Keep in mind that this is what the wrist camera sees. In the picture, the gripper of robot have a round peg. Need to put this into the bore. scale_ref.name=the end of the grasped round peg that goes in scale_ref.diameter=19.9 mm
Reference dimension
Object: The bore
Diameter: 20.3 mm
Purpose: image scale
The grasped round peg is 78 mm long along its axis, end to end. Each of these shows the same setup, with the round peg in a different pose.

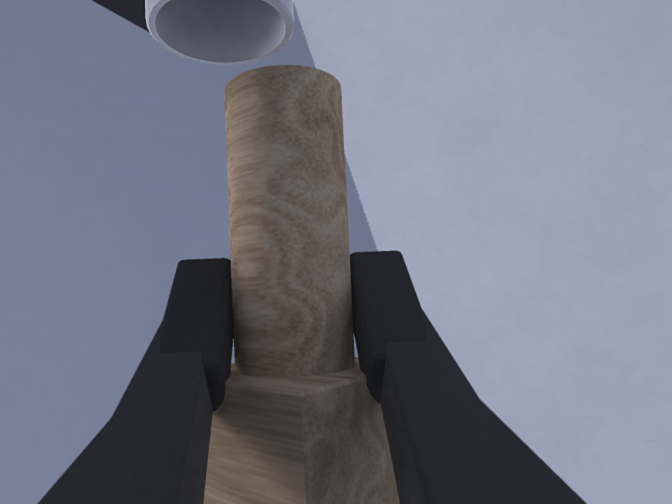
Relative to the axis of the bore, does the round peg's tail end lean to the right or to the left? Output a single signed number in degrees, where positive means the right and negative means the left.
0

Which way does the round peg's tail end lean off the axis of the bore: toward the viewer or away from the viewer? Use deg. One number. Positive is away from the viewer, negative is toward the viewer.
0

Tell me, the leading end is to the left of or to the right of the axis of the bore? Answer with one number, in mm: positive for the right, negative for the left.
+9.6

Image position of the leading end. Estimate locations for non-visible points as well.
(282, 93)

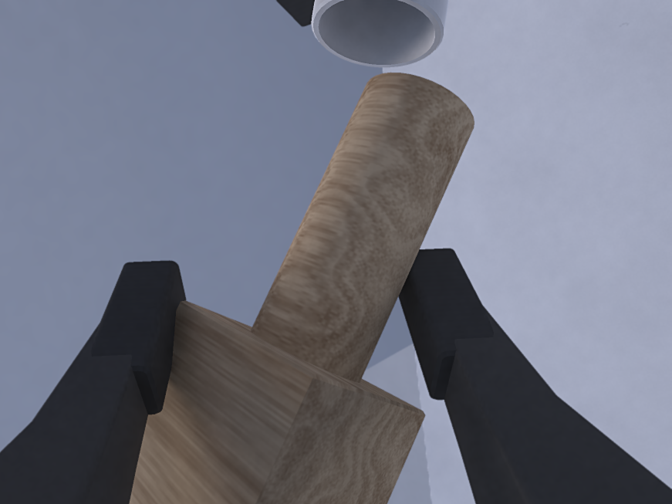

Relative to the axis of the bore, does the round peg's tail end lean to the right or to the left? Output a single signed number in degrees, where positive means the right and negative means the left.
-15

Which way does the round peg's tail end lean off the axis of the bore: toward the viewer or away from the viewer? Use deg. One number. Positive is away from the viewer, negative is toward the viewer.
-3

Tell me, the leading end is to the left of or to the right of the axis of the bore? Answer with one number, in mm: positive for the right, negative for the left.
+9.2

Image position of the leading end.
(417, 109)

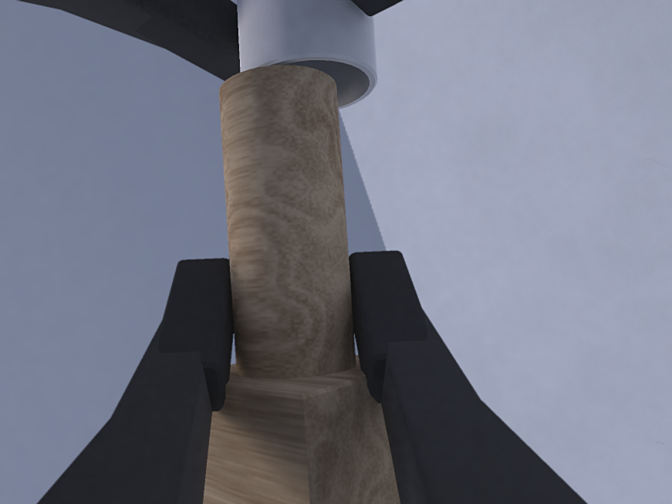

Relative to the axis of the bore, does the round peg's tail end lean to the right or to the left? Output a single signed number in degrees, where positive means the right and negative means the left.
+1

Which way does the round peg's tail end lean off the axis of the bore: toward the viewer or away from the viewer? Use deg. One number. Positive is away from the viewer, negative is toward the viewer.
+1

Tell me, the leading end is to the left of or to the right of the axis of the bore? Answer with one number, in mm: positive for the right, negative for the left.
-5.3

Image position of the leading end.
(278, 92)

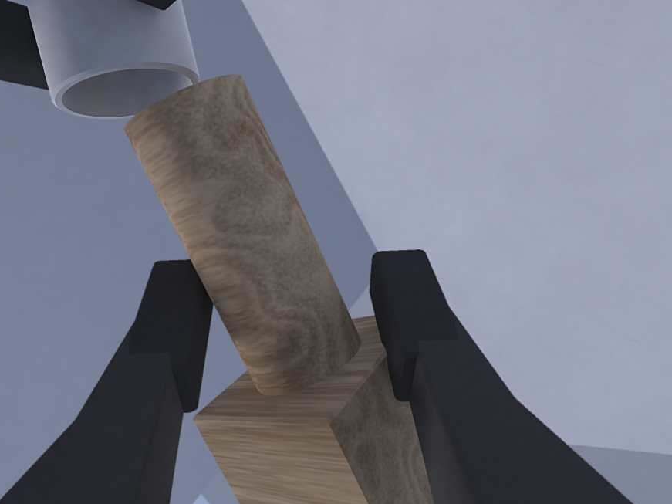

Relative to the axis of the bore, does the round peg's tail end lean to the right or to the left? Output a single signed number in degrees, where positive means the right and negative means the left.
+13

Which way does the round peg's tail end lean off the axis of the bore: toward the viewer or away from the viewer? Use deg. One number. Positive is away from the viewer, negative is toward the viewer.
+5

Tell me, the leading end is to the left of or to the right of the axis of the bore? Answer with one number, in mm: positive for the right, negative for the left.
+7.8

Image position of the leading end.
(184, 105)

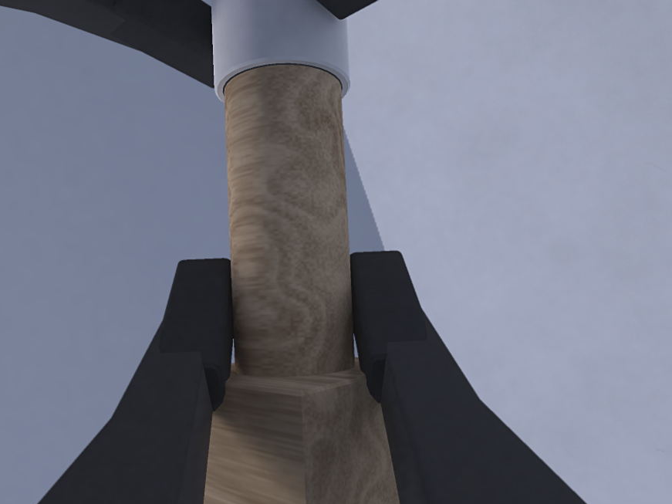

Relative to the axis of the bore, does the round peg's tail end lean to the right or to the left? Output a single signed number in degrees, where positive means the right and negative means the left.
0

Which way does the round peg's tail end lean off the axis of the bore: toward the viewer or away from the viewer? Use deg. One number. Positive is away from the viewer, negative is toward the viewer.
0

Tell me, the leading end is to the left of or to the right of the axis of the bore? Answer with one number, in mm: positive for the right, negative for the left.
0.0

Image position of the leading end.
(282, 93)

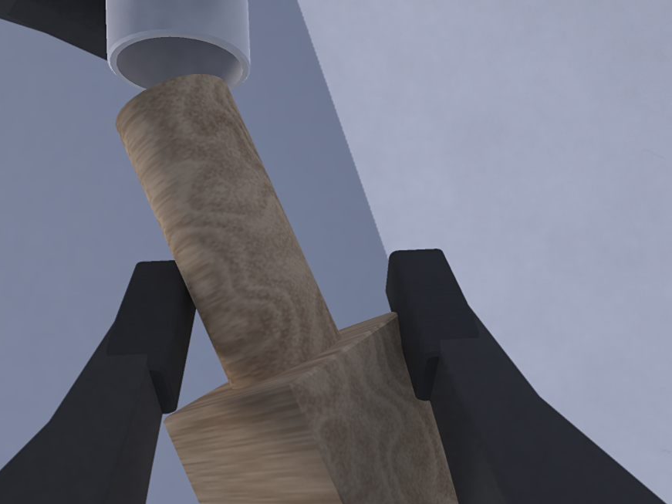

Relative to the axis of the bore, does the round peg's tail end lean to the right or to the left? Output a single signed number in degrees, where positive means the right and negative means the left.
+21

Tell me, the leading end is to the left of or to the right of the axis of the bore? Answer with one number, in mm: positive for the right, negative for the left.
-1.5

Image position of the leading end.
(173, 109)

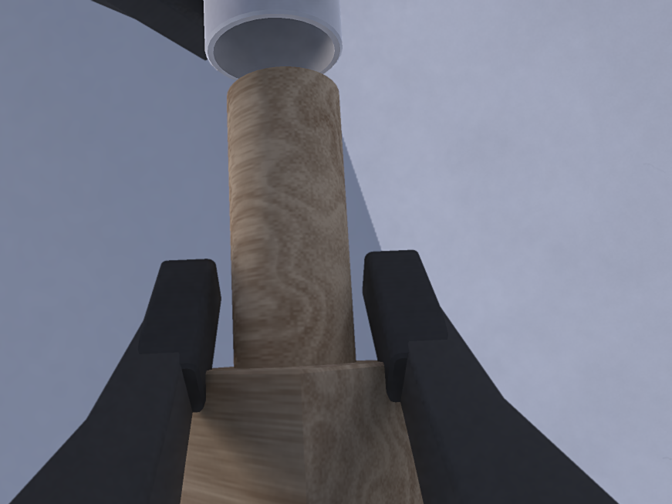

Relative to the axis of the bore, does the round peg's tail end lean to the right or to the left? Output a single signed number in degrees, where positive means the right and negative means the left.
0

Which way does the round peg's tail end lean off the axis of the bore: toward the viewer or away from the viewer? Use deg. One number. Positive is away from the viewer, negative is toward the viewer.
-4

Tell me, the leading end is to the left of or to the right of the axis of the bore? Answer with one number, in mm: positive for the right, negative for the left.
+1.2

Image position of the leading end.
(283, 99)

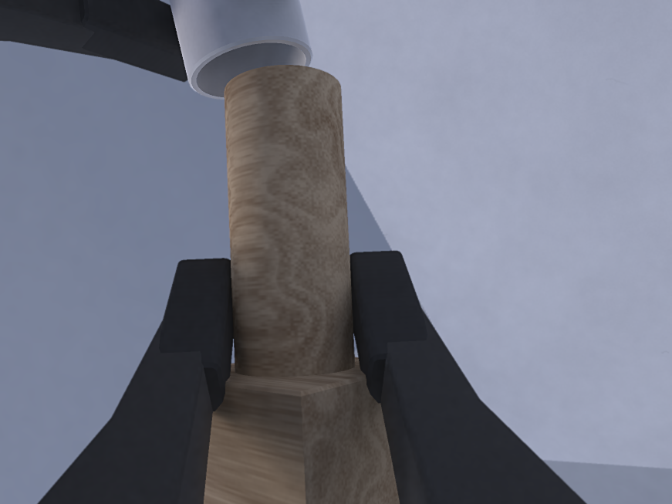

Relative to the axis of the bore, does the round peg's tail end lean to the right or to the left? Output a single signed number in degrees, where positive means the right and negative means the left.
-11

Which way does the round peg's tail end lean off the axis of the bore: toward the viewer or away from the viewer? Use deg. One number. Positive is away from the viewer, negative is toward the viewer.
-3

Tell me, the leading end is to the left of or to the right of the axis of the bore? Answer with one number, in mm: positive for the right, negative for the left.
+4.5

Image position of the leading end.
(282, 93)
